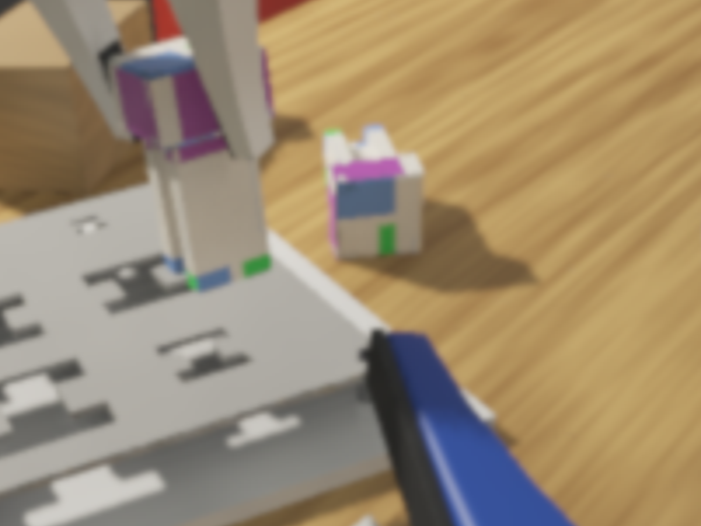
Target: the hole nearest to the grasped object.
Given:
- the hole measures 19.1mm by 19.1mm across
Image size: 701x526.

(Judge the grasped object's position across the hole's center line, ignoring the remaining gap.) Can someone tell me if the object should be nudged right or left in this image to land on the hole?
It should be nudged left.
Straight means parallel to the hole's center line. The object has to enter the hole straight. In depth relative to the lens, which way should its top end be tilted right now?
Toward the lens
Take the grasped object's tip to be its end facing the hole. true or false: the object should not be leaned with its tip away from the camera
false
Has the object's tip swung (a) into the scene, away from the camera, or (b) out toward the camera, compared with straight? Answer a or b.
b
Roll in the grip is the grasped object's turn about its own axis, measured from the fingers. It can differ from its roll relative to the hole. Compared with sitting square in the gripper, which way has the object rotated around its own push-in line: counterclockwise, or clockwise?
It has rotated clockwise, by 20 degrees.
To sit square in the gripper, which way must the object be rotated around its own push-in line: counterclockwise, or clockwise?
It must be rotated counterclockwise, by 20 degrees.
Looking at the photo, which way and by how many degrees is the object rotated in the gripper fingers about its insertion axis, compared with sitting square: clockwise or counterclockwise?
clockwise, 20°
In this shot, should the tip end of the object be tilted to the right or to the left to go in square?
It should be tilted to the left.
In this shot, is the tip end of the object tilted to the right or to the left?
It's tilted to the right.
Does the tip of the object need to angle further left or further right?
Further left
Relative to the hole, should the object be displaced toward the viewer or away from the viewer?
Away from the viewer
